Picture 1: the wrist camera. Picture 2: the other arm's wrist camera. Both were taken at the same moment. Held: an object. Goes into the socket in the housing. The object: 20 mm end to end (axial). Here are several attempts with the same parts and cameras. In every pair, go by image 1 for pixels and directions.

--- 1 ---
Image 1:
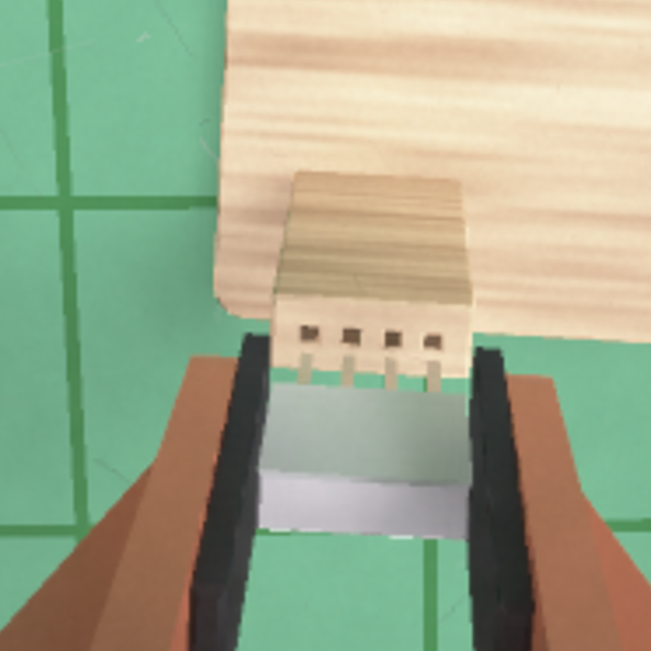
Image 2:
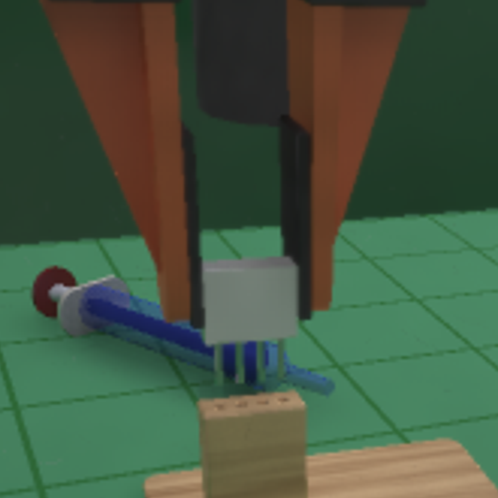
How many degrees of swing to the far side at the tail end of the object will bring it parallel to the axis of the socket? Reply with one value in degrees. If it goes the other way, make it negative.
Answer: 0
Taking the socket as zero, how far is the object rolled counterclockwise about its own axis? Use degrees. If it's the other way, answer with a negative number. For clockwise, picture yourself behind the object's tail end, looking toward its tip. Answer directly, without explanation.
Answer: 0
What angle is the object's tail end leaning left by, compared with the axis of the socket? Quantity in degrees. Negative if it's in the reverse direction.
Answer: 0
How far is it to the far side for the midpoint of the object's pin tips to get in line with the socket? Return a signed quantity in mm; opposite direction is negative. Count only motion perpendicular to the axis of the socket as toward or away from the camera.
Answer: 0
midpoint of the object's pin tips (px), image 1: (369, 362)

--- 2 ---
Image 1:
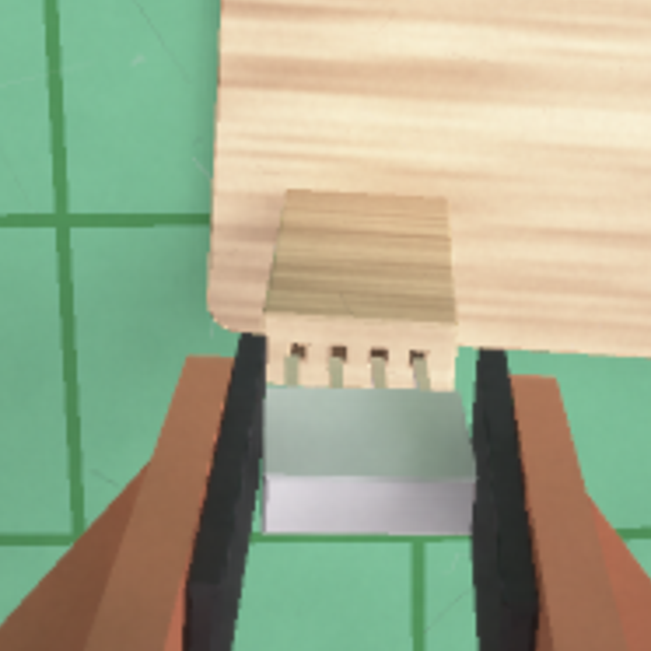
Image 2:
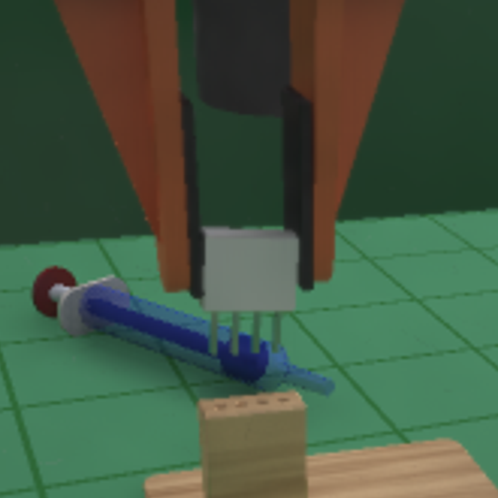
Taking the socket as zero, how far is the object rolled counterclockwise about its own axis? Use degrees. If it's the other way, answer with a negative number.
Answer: 0
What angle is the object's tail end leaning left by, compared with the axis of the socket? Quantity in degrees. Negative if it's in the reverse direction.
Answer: -5
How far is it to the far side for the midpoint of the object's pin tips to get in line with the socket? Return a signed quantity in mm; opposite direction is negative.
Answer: +4
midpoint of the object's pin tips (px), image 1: (355, 362)

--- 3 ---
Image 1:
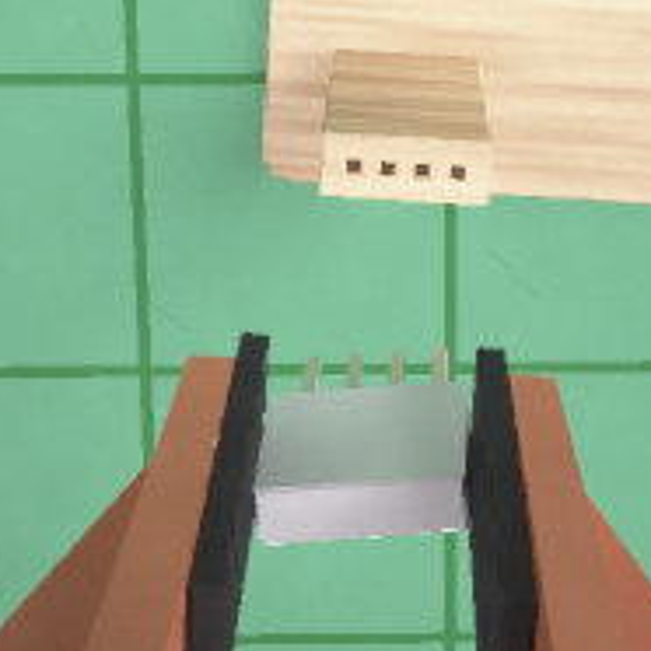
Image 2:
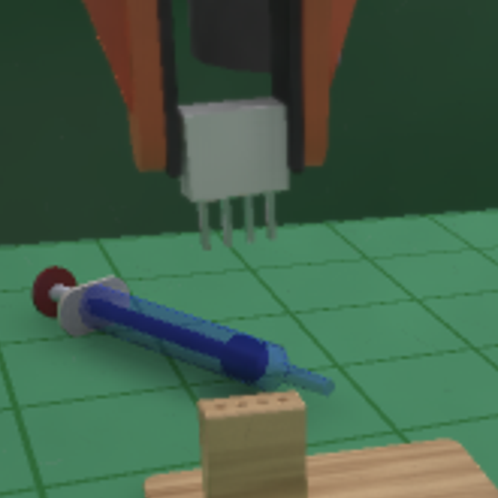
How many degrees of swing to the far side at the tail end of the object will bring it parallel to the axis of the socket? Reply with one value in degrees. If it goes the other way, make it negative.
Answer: -2
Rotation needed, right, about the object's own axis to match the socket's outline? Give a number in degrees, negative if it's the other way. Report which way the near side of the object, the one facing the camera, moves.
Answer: +10
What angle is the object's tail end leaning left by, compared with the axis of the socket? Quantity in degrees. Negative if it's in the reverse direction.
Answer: +2
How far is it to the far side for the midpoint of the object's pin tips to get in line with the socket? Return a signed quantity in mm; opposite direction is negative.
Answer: -5
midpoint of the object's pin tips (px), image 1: (377, 357)

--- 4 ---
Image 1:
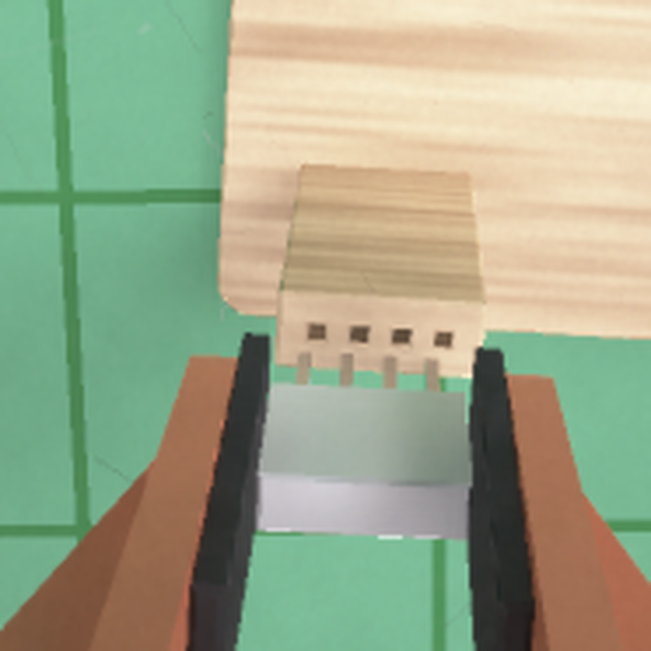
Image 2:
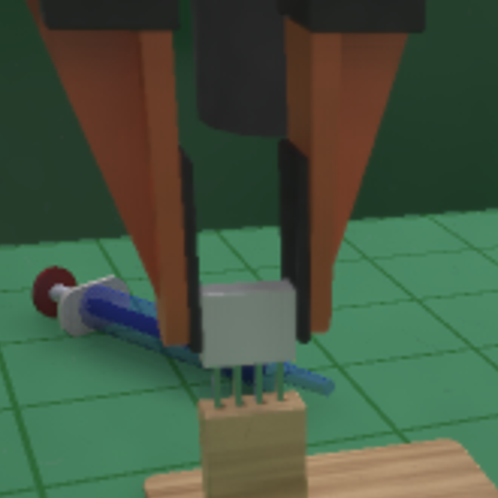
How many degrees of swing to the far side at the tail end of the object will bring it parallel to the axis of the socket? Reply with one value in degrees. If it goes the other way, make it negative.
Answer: 0
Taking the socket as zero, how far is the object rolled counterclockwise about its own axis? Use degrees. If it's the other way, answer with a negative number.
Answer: 0
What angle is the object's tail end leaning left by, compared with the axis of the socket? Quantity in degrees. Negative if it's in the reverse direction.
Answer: 0
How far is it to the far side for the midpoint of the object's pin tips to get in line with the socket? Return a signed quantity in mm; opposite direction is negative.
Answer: -2
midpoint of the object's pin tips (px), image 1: (368, 360)

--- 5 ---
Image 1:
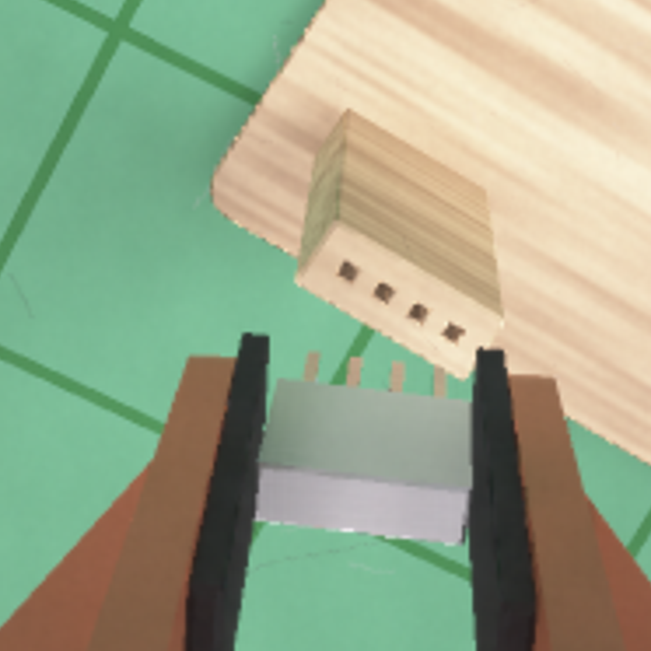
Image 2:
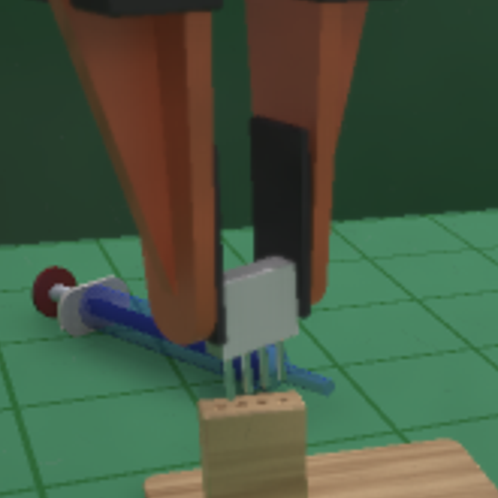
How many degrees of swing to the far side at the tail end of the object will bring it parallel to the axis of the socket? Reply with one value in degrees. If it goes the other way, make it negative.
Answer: +1
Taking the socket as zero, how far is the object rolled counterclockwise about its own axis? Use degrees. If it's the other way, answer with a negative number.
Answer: +26
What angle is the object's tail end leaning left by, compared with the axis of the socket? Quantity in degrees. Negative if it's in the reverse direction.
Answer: +2
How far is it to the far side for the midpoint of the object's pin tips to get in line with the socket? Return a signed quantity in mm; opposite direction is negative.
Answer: -3
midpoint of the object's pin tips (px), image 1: (376, 365)

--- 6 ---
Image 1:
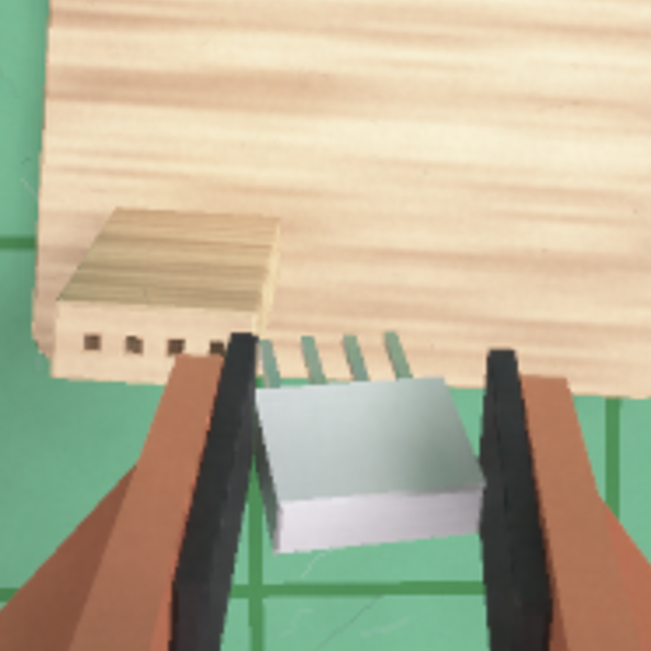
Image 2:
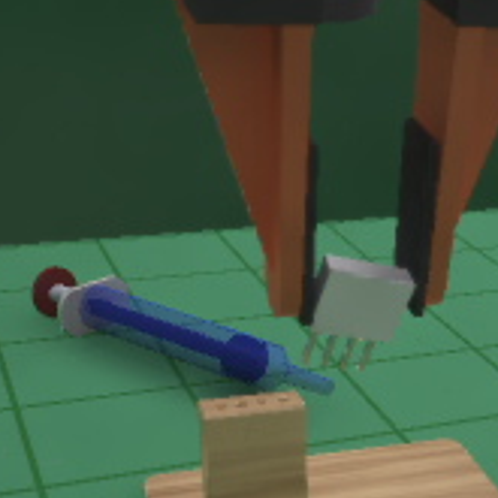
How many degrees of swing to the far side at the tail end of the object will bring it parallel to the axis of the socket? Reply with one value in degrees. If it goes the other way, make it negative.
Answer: -13
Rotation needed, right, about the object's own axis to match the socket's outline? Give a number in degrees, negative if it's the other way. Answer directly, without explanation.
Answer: 0
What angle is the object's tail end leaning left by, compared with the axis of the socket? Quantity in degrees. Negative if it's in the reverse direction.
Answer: -17
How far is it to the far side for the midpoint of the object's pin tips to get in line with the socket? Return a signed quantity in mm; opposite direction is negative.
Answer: +6
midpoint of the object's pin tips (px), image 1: (327, 340)
